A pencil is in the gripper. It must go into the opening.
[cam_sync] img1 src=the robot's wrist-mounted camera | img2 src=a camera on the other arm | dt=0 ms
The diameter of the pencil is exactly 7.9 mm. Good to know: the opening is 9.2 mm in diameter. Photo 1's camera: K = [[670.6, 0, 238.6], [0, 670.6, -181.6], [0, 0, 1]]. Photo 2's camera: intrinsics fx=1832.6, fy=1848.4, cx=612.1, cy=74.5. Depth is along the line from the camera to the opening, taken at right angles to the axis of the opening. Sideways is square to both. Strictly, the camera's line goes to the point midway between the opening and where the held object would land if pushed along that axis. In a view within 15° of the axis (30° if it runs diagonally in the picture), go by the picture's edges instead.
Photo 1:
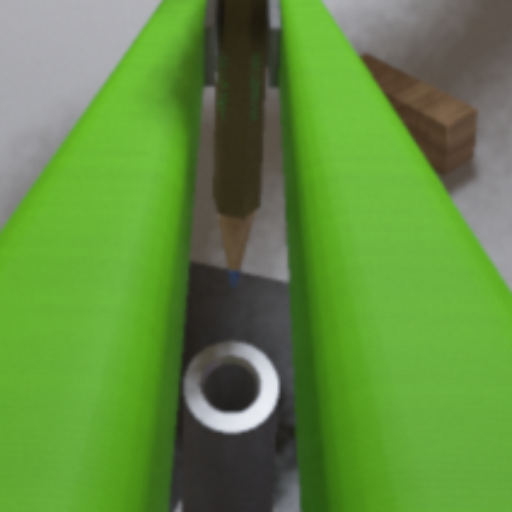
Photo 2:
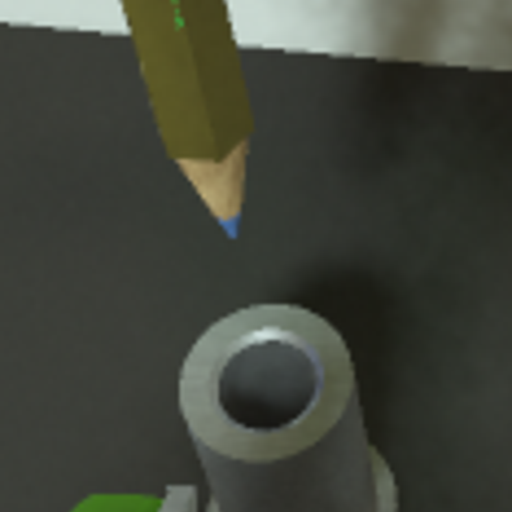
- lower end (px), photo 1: (233, 285)
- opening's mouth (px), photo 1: (230, 383)
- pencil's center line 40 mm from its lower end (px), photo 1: (241, 57)
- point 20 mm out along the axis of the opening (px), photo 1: (234, 276)
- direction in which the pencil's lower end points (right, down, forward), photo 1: [-0.03, 0.99, 0.16]
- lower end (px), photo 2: (233, 233)
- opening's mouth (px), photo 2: (266, 380)
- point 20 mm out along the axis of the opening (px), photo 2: (235, 272)
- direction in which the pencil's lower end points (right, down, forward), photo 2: [-0.02, 0.62, 0.78]
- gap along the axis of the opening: 21.2 mm
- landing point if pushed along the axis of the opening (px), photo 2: (265, 350)
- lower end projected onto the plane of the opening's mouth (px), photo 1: (230, 401)
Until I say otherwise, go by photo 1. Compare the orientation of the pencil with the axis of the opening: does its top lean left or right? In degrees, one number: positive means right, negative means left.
0
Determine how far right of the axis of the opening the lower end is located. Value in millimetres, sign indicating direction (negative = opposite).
0.0
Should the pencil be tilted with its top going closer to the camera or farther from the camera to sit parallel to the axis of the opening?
farther
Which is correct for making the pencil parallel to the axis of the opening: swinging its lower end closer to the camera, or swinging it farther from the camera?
closer
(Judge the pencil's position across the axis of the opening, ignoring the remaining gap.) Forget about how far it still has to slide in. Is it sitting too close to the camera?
Yes
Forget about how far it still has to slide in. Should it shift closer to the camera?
No
